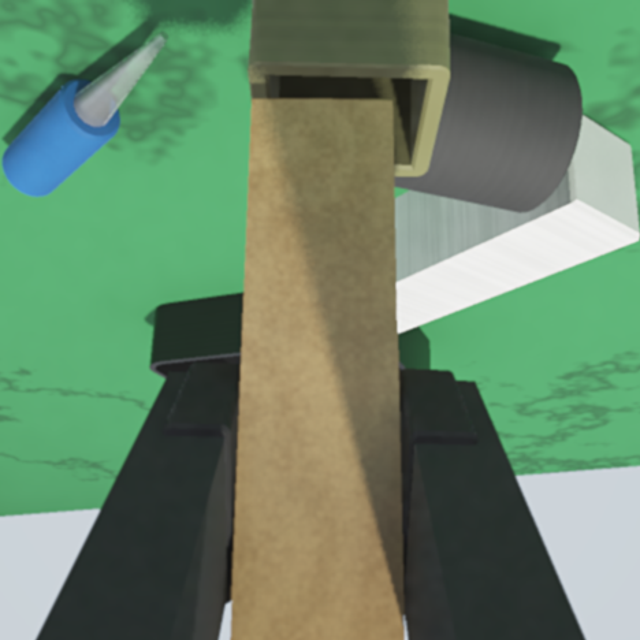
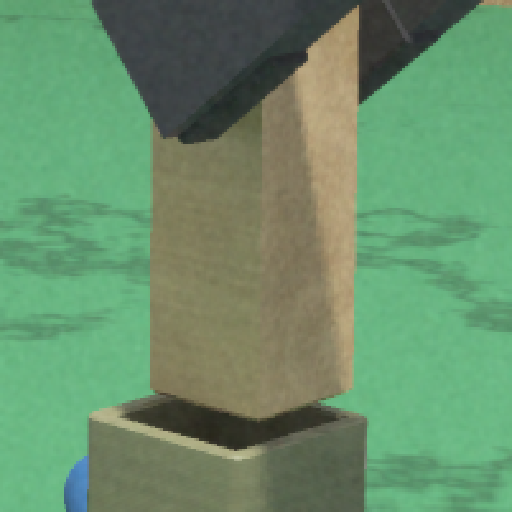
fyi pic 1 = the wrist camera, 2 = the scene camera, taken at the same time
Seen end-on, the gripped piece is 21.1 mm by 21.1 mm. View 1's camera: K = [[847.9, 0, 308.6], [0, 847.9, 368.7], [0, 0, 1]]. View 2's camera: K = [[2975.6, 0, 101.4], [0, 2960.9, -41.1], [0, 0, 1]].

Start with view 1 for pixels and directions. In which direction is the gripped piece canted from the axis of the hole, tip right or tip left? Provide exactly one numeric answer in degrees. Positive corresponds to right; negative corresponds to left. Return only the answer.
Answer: -1.2

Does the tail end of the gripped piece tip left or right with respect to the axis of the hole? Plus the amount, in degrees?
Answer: right, 1.2°

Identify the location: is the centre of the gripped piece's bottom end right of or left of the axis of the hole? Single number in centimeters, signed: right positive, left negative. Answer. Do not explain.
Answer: -0.4

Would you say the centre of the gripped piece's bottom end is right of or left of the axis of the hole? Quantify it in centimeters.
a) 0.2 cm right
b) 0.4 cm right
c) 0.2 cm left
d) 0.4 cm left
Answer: d

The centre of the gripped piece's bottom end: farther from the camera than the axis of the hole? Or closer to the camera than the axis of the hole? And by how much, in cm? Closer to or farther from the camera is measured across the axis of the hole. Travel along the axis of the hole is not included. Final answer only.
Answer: closer, 0.1 cm

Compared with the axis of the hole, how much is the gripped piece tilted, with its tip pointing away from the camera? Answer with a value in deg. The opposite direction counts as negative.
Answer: -0.1
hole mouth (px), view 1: x=345, y=126
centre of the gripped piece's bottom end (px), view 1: x=321, y=136
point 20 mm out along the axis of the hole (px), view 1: x=343, y=235
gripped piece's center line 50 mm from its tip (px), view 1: x=318, y=437
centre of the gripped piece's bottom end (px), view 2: x=251, y=393
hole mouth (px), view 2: x=228, y=415
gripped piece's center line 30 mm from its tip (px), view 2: x=253, y=195
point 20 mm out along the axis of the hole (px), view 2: x=231, y=282
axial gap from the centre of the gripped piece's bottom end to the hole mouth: 0.3 cm
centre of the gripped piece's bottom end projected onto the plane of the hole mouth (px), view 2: x=251, y=411
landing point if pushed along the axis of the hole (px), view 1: x=321, y=121

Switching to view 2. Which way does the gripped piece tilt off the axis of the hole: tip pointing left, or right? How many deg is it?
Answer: right, 0.8°
